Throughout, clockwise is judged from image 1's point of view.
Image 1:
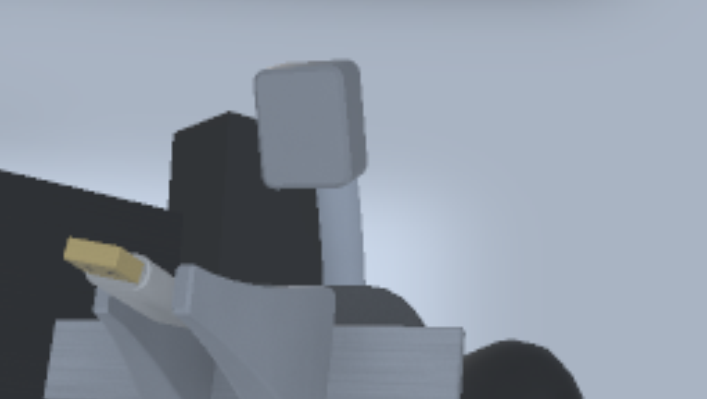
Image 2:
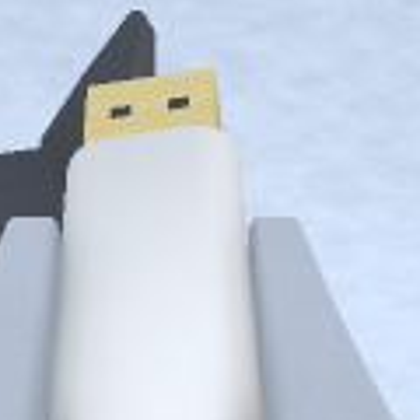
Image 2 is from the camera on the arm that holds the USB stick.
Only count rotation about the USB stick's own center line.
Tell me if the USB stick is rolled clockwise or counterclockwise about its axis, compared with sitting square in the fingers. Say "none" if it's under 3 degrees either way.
clockwise

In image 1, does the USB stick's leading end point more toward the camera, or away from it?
toward
